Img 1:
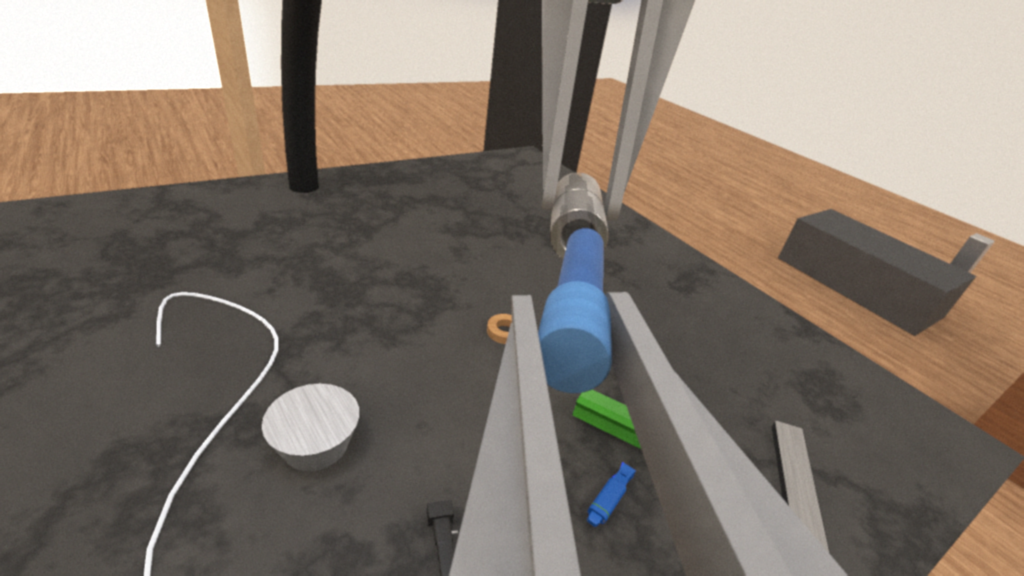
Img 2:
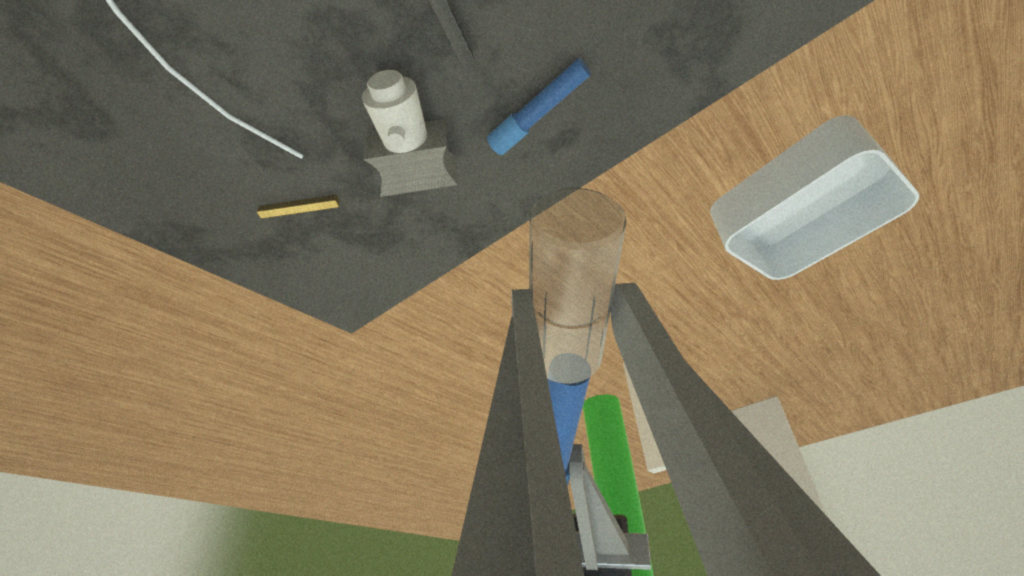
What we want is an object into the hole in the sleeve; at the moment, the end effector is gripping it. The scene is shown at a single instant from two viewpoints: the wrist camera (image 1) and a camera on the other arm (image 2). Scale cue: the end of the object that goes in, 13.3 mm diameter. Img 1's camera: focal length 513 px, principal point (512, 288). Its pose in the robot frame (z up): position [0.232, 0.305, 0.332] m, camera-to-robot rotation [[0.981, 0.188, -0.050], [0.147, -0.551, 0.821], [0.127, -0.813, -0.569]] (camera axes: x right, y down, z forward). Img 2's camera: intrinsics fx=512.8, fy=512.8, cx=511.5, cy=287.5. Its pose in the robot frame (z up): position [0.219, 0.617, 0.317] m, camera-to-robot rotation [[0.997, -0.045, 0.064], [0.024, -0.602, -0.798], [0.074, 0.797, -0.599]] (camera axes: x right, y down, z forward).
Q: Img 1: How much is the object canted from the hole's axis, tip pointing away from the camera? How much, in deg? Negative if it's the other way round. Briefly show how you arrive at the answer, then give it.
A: If it were straight, the object would be seen about 23° from end-on
It's seen about 18° from end-on
Its rear end leans 23 - 18 = 5° nearer to the camera, so its tip points further from the camera
So: 5

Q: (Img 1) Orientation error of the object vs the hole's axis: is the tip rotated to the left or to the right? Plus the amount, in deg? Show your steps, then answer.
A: Tip at (585, 245)
50 mm back along its center line: (578, 301)
If it were straight, that would be at (590, 314)
The difference has a component of 11.0 px to the left
At about 3.61 px/mm, that's 11.0 / 3.61 = 3.0 mm
Its rear end leans asin(3.0 / 50) = 3° that way, so its tip points to the right
So: 3° right

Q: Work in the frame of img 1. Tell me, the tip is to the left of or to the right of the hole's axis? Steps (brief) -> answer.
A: Tip at (585, 245), hole at (579, 237)
Gap along the axis ≈ 8.3 mm
Pushed straight in, it lands at (584, 237)
Its miss has a component of 5.6 px to the right
Scale that way ≈ 2.65 px/mm
Offset = 5.6 / 2.65 = 2.1 mm
So: right

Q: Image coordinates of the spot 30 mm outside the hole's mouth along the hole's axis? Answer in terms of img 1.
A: (580, 270)

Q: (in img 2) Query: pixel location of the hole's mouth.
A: (564, 353)

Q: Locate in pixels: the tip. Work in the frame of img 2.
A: (570, 368)

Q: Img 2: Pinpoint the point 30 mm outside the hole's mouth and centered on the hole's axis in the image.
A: (560, 404)

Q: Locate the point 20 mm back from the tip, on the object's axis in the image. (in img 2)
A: (562, 405)

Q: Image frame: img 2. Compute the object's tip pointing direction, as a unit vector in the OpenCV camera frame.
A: [0.06, -0.74, -0.67]

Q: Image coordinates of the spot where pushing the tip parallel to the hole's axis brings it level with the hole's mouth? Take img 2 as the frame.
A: (572, 353)

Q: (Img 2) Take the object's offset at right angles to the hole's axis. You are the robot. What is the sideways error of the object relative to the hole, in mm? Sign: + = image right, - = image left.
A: +2.1 mm

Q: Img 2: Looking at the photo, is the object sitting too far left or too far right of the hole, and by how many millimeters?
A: Too far right, 2.1 mm
